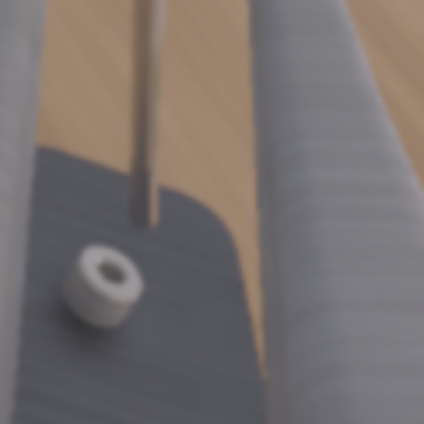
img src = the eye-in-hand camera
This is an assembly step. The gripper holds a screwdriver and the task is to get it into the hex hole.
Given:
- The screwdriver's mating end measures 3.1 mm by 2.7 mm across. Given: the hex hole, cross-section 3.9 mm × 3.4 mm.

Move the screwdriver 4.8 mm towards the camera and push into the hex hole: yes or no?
No. That move goes the wrong way. Swing the screwdriver's back end 20° right and 21° away from the camera, pivoting on its leading end. Roll it 4° counterclockwise, as seen from its back end. Shift the screwdriver 4.8 mm away from the camera. Then guide it straight in.
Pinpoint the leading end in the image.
(143, 221)
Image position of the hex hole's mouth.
(111, 271)
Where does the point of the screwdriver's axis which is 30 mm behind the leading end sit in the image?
(147, 24)
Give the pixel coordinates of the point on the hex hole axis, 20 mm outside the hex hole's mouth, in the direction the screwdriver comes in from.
(191, 144)
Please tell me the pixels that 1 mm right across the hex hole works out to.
8.7
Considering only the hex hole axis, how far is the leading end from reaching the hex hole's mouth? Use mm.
11.3 mm
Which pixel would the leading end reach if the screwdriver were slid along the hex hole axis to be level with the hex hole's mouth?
(98, 293)
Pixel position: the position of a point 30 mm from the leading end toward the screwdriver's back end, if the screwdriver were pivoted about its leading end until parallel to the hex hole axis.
(273, 15)
